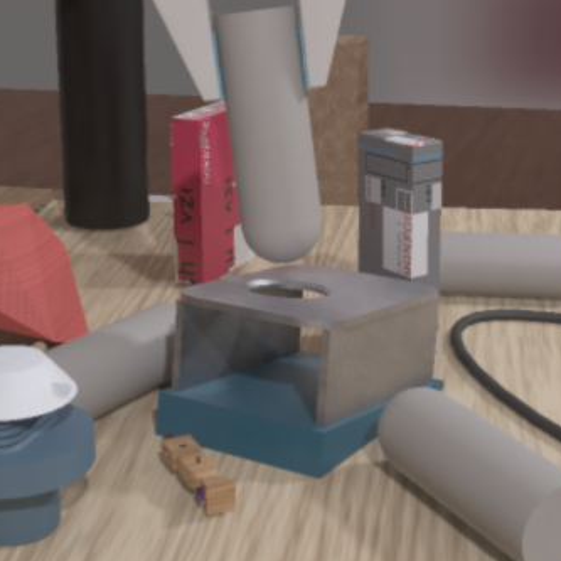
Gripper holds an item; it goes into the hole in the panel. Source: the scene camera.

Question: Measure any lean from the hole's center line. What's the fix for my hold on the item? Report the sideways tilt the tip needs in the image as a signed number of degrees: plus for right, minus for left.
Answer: -11°
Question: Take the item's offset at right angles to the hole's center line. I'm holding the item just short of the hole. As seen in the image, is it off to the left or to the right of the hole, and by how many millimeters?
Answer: To the left, 1.1 mm
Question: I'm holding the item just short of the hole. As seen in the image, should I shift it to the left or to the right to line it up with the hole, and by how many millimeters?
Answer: To the right, 1.1 mm
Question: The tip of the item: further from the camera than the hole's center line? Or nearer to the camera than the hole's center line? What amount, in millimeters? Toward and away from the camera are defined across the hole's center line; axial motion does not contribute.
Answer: Unclear from this view: somewhere between 7.0 mm nearer and 7.0 mm further. I'd look again from closer, or from another side.
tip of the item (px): (286,262)
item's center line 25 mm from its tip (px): (277,194)
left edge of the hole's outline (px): (246,285)
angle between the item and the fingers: 0°
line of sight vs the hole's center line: 79°
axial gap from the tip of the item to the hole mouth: 10.2 mm
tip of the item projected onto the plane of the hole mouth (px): (284,289)
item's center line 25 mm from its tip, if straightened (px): (290,193)
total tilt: 11°
